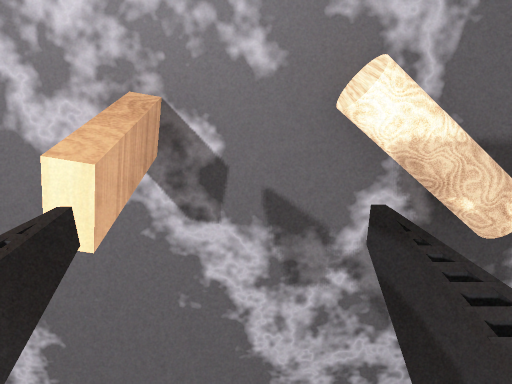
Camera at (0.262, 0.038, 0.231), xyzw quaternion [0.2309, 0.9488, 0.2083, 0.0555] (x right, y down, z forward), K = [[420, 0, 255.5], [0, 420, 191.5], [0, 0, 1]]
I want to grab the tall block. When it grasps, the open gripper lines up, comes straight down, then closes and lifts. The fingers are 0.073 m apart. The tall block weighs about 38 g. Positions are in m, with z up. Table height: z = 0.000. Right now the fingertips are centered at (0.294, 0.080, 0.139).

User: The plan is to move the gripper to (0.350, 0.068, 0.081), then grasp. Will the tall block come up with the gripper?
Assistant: Yes.
